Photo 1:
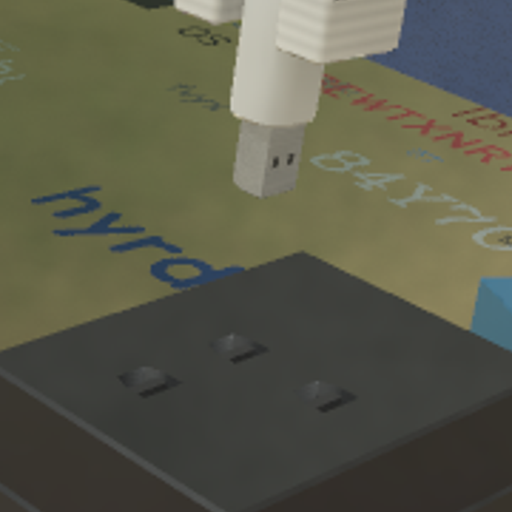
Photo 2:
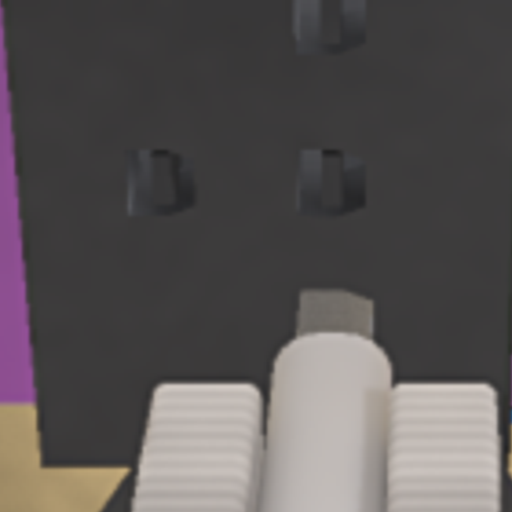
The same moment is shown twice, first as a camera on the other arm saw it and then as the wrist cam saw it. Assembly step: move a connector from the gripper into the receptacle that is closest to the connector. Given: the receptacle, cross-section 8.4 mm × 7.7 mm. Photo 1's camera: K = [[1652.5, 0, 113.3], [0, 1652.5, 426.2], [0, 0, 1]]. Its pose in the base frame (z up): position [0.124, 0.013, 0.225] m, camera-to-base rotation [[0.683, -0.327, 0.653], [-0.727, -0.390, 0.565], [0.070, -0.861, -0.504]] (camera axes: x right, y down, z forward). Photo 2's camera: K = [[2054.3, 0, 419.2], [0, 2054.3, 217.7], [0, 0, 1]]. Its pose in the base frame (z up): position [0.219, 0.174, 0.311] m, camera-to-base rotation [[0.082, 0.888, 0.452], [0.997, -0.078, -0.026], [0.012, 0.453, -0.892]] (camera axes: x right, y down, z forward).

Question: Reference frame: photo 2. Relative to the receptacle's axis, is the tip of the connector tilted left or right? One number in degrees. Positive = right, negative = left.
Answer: 1

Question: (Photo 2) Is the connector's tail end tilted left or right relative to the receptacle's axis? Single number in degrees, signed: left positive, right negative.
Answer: 1

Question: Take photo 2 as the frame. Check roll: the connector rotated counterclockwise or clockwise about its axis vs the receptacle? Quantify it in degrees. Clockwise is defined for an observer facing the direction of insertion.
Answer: Counterclockwise, 1°

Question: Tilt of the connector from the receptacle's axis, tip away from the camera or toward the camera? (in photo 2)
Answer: Toward

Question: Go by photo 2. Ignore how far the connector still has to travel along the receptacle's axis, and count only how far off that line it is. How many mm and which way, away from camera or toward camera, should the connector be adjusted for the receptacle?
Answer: 2.5 mm toward the camera.

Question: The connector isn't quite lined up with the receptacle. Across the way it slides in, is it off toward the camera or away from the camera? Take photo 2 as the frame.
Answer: away

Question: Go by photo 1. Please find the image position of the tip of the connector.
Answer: (261, 187)

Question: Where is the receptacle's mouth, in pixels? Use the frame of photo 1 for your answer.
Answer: (237, 347)

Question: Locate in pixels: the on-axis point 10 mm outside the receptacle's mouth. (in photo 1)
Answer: (243, 293)

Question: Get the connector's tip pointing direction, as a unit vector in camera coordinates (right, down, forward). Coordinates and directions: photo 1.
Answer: [-0.10, 0.86, 0.50]

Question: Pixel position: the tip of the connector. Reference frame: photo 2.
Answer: (337, 323)

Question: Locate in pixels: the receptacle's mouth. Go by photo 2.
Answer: (331, 184)

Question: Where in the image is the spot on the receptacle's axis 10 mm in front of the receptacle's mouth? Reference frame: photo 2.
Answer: (329, 223)

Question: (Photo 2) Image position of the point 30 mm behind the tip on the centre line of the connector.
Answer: (325, 497)

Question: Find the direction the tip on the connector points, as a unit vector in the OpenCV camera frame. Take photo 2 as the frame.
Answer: [0.00, -0.48, 0.88]

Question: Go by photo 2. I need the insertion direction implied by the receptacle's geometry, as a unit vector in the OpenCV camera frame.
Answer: [-0.01, -0.45, 0.89]

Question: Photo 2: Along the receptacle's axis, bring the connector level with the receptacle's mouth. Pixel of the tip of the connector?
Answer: (343, 204)

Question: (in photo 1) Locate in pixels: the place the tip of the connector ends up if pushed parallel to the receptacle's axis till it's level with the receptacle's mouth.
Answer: (242, 340)
